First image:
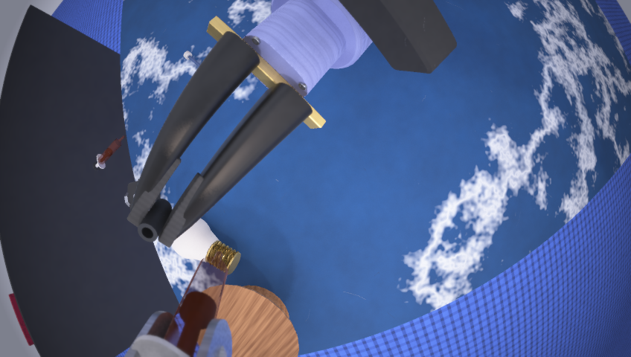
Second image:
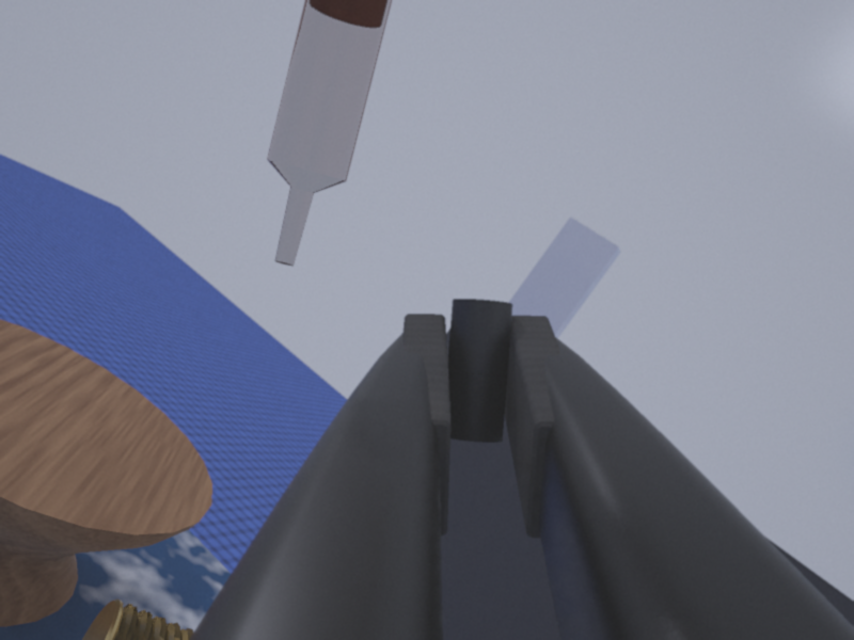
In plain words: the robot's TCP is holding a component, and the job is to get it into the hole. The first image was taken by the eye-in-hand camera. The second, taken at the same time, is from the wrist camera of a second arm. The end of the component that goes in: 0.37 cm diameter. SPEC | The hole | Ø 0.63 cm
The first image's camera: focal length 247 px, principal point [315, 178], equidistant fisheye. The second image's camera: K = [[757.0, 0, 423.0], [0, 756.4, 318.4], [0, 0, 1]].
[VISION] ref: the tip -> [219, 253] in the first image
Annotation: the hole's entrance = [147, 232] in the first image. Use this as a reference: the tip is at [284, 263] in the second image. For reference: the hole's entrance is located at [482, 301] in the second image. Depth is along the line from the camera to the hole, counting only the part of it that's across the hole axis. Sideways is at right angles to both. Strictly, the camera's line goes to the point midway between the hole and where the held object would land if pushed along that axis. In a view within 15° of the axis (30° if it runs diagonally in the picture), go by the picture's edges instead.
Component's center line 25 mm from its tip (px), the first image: [207, 283]
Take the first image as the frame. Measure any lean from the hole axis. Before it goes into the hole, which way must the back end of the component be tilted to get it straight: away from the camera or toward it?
The back end must be tilted 12.4° away from the camera.
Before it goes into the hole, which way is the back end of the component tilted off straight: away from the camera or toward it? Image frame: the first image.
The back end is tilted 12.4° toward the camera.
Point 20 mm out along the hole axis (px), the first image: [131, 261]
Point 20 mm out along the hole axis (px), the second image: [491, 189]
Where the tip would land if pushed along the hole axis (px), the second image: [282, 277]
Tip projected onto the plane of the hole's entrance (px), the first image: [219, 250]
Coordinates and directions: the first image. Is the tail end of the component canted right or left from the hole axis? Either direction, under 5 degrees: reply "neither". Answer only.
Left
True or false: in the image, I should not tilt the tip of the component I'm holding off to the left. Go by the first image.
False
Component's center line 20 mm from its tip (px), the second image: [315, 135]
